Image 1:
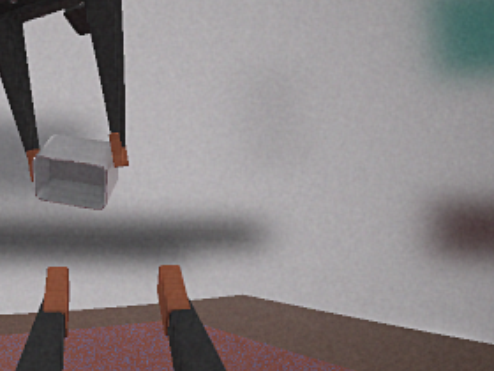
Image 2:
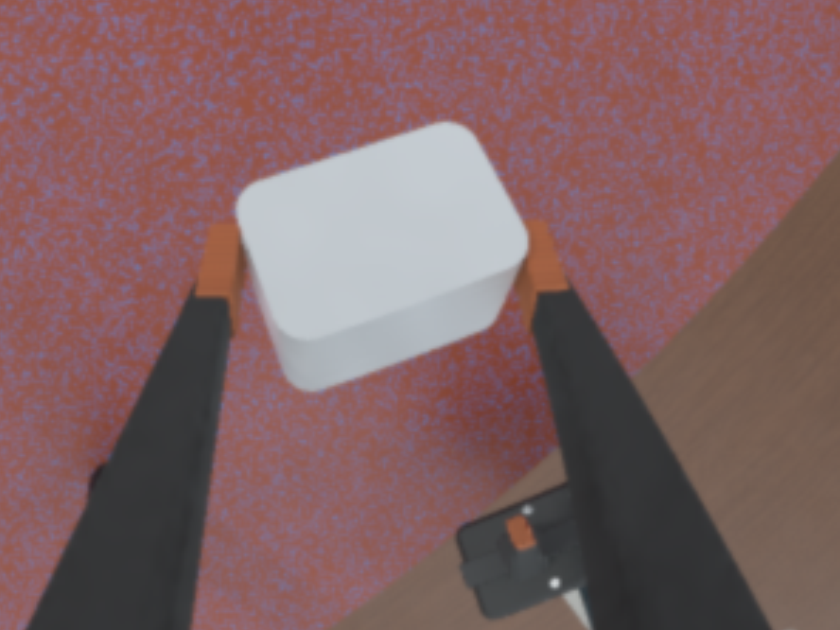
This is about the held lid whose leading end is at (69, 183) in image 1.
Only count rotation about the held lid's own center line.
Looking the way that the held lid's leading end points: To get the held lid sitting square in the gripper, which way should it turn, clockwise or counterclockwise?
clockwise
